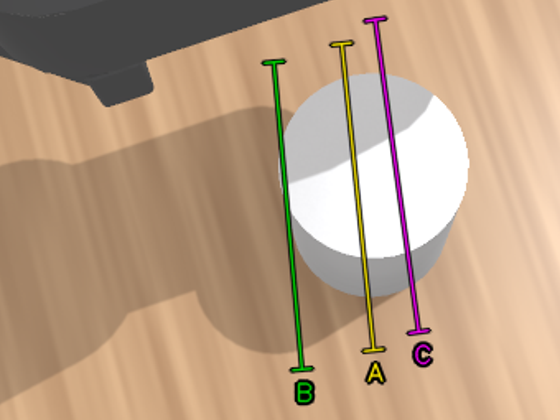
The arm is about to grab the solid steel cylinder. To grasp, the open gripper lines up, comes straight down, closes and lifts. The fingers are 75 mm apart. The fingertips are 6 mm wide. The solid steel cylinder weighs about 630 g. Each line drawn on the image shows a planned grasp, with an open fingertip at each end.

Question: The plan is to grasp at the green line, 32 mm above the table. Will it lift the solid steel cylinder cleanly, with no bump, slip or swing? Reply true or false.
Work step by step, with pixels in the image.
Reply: Open fingertips: (273, 62) and (301, 369)
Way in: clear.
The fingers overlap it by 29 mm from their tips.
They only catch its edge, so the first finger pushes it aside.
Answer: false
